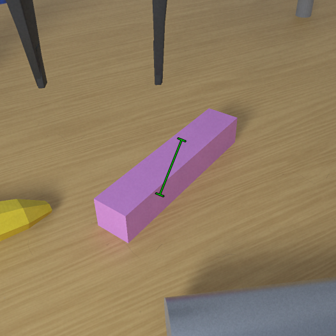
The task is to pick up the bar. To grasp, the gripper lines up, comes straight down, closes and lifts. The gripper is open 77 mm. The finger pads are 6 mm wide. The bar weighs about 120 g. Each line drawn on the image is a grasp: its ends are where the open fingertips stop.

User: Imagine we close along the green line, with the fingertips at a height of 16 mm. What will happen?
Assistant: A finger hits the bar on the way in.
